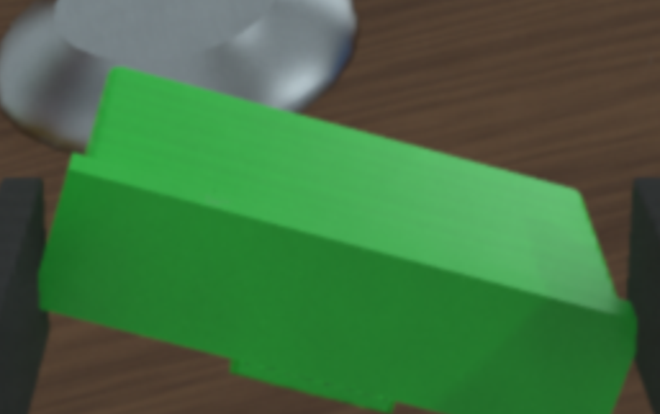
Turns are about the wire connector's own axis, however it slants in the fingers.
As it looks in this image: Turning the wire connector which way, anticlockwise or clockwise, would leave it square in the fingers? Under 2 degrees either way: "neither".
Anticlockwise
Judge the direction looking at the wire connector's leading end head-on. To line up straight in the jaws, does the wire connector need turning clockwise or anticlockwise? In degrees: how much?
16 degrees clockwise
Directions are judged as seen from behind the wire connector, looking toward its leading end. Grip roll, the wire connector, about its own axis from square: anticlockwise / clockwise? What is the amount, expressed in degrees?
16 degrees clockwise
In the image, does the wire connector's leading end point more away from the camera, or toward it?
Away
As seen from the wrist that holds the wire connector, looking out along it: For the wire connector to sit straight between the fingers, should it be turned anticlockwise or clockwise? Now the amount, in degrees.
16 degrees anticlockwise
